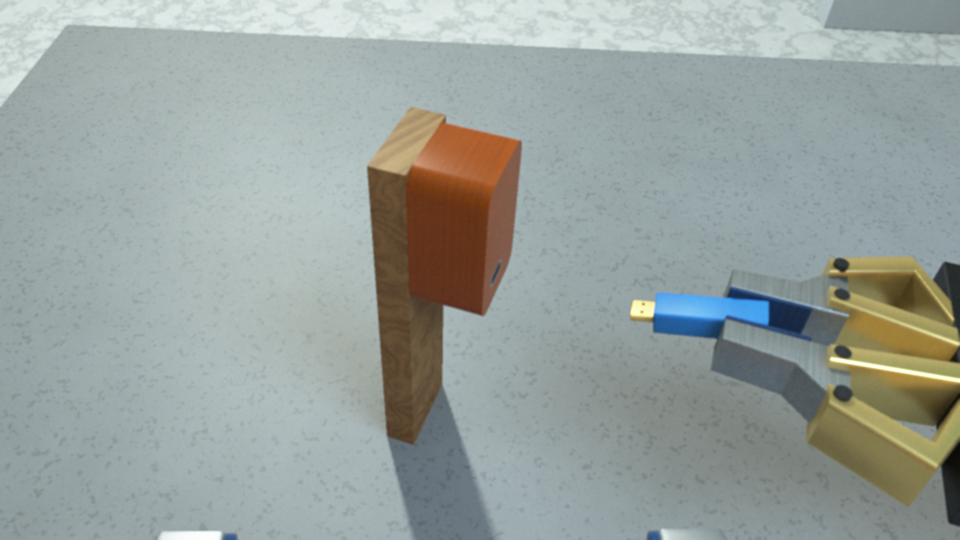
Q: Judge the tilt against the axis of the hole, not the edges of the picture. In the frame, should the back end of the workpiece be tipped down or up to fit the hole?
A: down
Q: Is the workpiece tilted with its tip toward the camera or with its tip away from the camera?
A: It's tilted 5.7° with its tip away from the camera.
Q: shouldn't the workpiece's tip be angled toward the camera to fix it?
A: yes
